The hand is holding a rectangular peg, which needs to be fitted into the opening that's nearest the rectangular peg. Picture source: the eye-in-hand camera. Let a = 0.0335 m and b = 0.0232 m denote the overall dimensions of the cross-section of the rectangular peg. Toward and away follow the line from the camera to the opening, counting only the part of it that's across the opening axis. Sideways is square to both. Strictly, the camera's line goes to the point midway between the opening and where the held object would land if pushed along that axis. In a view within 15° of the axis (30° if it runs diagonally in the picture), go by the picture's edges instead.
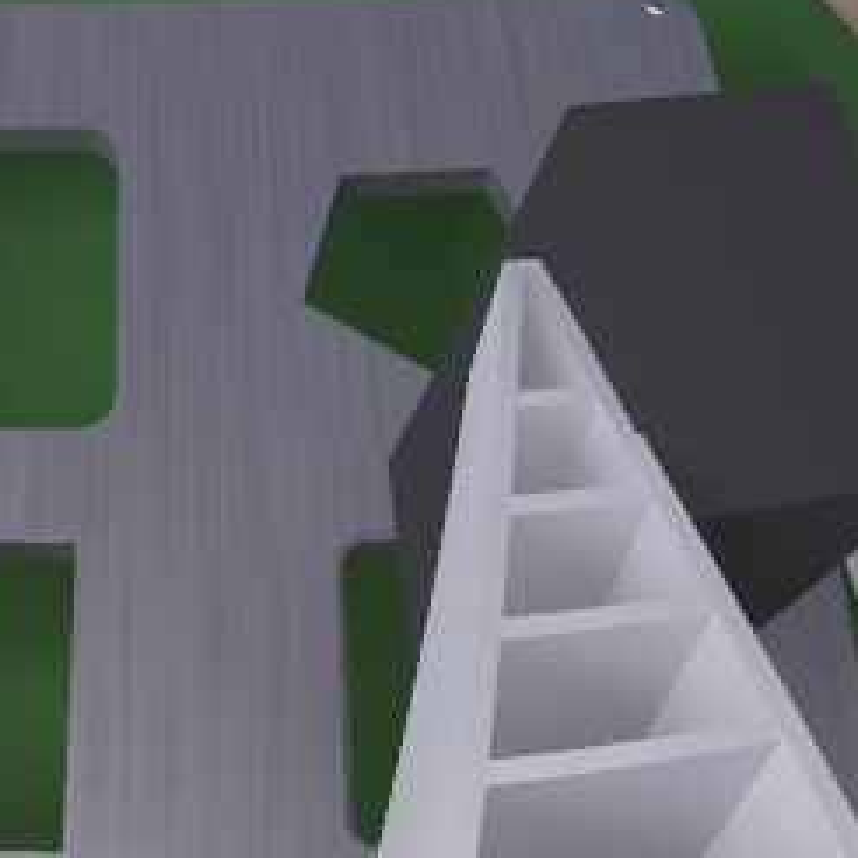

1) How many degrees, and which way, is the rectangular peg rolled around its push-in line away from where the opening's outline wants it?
3.6° counterclockwise.

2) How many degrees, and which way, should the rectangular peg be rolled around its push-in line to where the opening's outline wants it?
3.6° clockwise.

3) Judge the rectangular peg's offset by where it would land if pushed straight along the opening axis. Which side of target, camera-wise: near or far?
Far.

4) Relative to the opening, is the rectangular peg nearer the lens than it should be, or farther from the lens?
Farther

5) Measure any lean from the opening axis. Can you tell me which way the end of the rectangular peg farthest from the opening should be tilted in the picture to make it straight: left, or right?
Left

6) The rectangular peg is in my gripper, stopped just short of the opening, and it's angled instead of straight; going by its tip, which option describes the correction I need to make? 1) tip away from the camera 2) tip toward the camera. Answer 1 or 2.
2

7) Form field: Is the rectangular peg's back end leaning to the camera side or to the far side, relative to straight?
The back end leans 2.4° to the camera side.
